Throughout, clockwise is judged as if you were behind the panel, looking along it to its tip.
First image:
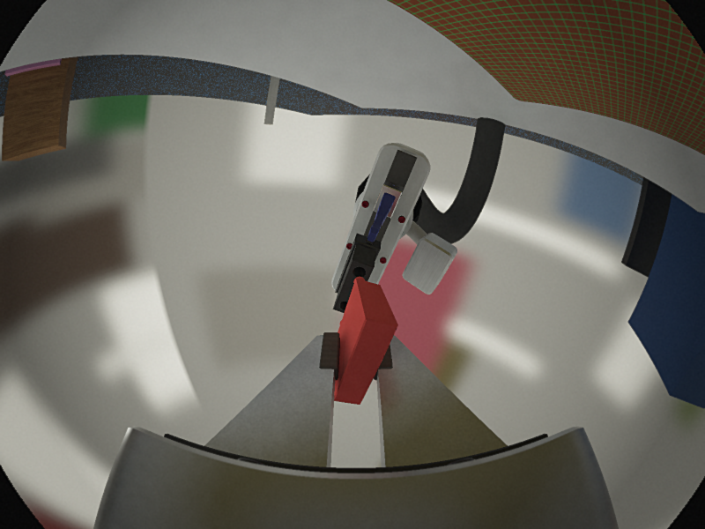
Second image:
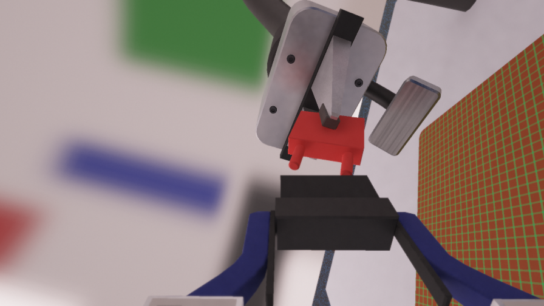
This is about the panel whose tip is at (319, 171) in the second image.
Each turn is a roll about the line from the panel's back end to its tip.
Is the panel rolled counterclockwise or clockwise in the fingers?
Clockwise
